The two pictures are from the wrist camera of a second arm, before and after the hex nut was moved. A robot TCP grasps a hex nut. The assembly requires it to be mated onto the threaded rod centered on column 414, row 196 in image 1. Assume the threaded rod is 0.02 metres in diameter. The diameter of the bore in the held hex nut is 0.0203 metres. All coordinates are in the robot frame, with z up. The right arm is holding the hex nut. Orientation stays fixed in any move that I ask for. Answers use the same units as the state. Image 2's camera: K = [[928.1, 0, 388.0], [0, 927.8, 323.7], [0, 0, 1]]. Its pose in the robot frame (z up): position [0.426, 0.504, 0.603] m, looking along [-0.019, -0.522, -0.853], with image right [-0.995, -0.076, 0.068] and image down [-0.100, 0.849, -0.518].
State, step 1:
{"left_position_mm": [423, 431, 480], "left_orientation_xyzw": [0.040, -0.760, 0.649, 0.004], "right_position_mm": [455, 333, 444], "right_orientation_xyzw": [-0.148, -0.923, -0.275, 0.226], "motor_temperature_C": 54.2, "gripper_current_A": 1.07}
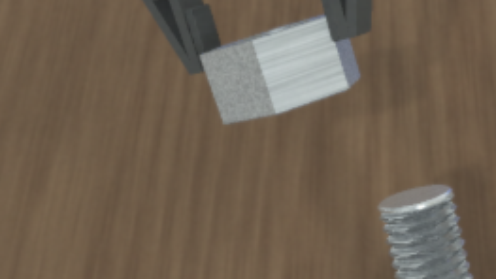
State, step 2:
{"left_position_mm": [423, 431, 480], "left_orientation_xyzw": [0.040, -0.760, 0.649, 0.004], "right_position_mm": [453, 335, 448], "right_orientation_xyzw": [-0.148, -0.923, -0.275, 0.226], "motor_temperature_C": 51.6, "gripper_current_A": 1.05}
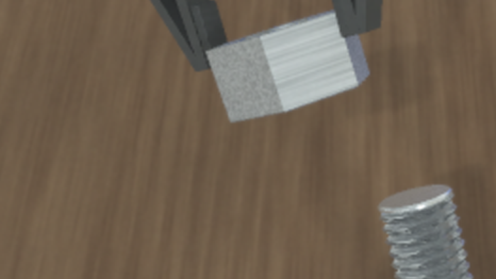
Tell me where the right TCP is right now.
[453, 335, 448]

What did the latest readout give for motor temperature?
51.6 C
